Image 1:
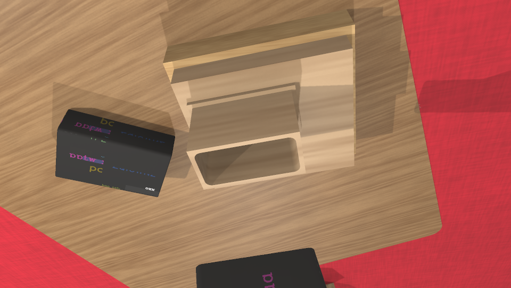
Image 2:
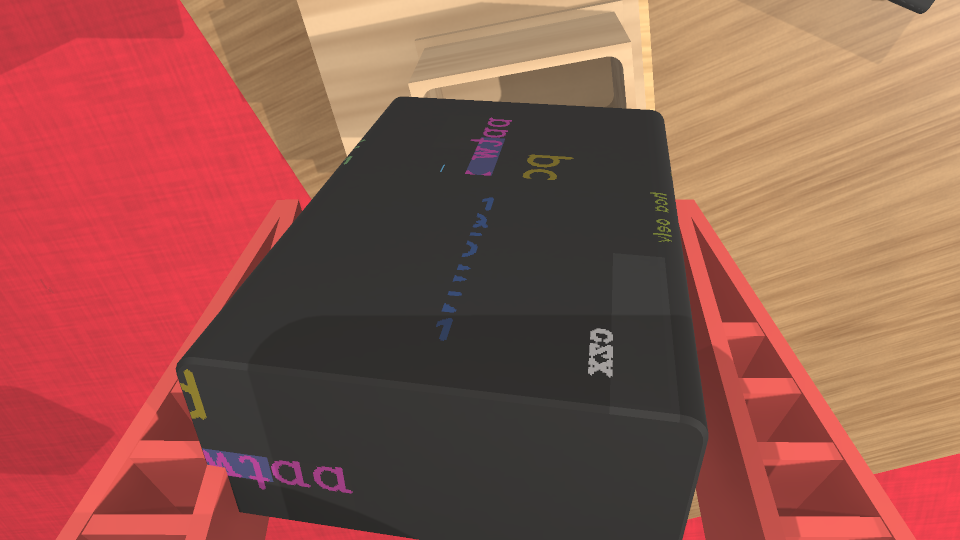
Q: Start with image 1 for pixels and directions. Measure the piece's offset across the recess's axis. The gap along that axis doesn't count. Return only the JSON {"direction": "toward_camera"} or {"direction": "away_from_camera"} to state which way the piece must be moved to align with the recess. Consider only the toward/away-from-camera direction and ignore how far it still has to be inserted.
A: {"direction": "toward_camera"}
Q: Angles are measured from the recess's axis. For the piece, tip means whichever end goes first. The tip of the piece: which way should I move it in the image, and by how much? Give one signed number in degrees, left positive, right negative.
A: -7°
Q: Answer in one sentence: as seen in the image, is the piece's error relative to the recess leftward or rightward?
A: Its error is rightward.
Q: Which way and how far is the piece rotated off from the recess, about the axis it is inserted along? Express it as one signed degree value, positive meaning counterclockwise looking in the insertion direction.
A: -11°
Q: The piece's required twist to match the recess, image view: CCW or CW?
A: CCW
